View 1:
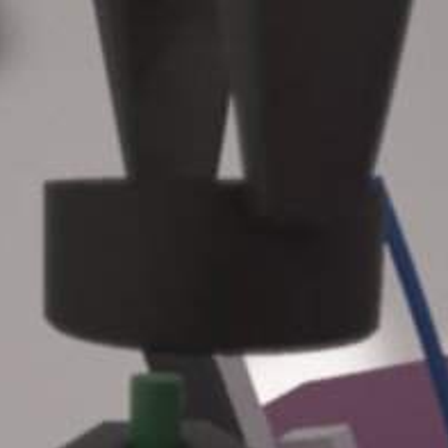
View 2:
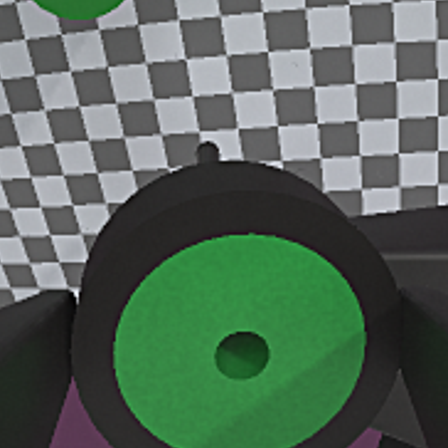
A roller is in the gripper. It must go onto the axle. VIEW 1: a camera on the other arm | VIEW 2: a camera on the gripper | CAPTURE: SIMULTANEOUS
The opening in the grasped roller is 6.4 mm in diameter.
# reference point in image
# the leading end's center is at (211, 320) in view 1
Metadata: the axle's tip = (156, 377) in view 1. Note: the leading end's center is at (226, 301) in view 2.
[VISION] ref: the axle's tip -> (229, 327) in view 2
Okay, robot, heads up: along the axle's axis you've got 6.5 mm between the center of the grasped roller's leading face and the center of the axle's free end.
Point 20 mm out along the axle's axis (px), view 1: (160, 204)
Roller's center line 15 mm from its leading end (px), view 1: (214, 193)
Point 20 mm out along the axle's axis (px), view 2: (237, 393)
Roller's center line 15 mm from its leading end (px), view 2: (241, 351)
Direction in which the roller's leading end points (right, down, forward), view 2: [-0.13, -0.25, 0.96]
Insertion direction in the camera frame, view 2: [-0.06, -0.23, 0.97]
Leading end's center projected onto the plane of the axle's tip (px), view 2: (224, 284)
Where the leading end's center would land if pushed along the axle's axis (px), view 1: (210, 374)

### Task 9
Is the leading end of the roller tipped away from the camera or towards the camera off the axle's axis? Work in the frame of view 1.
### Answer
Away

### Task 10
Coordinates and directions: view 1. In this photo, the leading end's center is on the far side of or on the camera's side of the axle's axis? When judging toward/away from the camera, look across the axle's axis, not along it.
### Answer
Far side

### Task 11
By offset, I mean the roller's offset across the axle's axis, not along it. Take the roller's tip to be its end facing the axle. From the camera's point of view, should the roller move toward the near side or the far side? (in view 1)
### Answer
Toward the near side.
